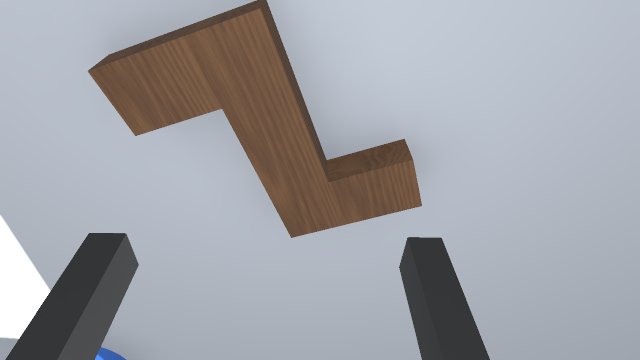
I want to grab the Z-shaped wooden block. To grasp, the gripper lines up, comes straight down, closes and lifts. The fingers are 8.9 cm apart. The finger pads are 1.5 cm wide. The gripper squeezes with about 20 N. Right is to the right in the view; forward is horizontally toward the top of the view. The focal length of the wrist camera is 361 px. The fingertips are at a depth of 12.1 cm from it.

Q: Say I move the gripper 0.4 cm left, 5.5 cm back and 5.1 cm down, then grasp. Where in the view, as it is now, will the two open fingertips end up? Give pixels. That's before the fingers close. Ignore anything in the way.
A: (196, 243) and (362, 245)

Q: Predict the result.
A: The fingers miss it, and close on air.
